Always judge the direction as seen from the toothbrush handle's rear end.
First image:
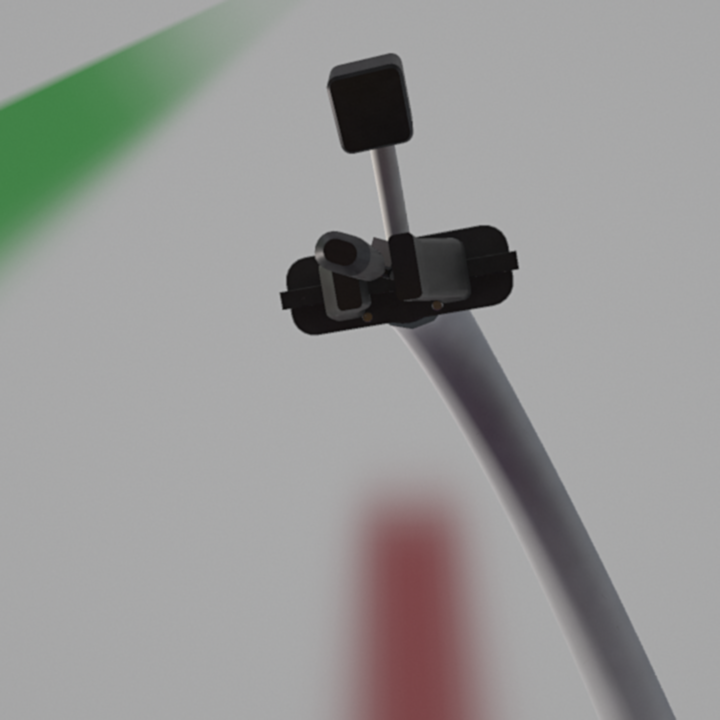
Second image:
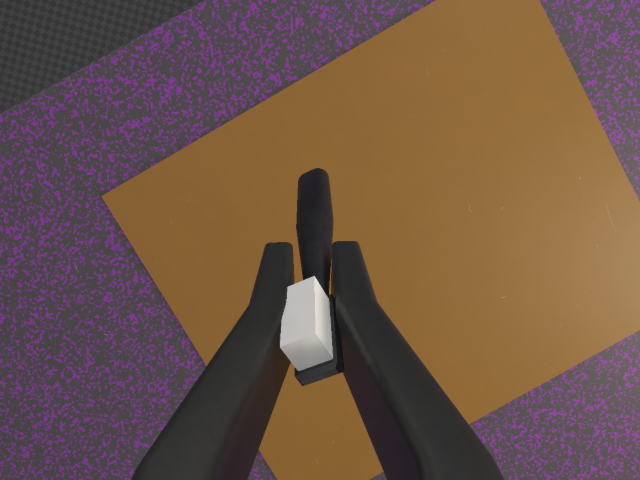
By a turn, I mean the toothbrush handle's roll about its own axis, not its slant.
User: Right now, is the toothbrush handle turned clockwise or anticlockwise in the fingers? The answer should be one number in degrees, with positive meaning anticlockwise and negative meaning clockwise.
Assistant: 26
